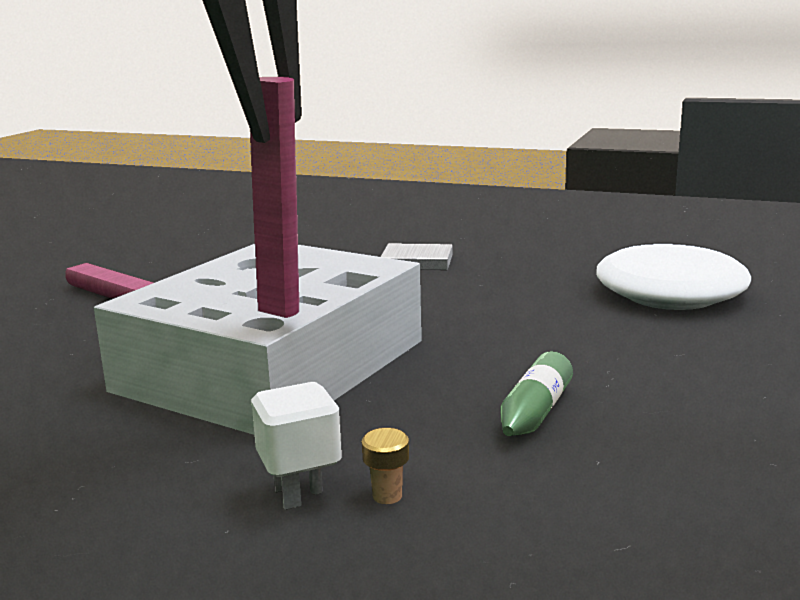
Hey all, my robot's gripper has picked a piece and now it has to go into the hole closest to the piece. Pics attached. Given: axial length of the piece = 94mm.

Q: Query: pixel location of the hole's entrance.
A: [263, 324]

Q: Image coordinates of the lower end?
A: [278, 310]

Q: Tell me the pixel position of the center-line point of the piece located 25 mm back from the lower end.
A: [276, 253]

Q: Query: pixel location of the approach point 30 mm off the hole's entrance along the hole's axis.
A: [257, 256]

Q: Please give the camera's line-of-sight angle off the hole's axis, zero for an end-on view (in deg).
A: 69

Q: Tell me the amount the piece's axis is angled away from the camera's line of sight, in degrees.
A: 68

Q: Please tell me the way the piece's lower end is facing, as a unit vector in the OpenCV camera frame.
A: [-0.01, 0.93, 0.36]

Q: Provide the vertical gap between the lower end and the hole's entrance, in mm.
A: 8.1

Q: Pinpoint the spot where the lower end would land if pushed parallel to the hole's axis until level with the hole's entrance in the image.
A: [280, 329]

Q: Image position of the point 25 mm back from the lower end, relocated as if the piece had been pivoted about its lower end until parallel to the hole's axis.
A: [274, 252]

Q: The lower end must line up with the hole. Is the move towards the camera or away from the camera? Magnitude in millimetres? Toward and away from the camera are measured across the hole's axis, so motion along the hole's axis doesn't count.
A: 6.8 mm away

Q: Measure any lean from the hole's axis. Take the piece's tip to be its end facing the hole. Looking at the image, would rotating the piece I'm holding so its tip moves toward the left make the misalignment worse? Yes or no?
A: Yes

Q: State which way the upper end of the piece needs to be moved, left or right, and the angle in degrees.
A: Left, 2 degrees
